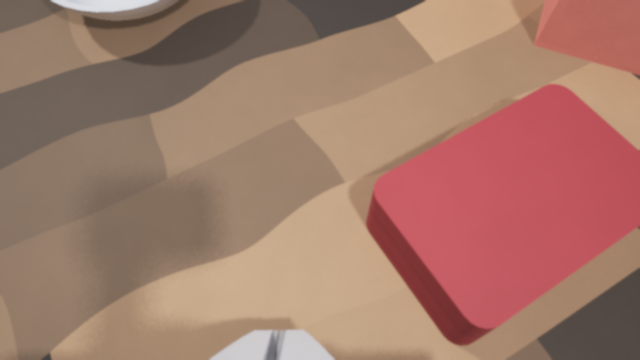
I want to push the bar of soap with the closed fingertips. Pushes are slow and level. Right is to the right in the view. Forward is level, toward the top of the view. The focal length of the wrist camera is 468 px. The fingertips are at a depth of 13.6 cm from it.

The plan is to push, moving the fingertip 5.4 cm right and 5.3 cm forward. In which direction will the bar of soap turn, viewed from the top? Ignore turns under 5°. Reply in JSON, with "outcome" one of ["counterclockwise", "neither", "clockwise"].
{"outcome": "clockwise"}
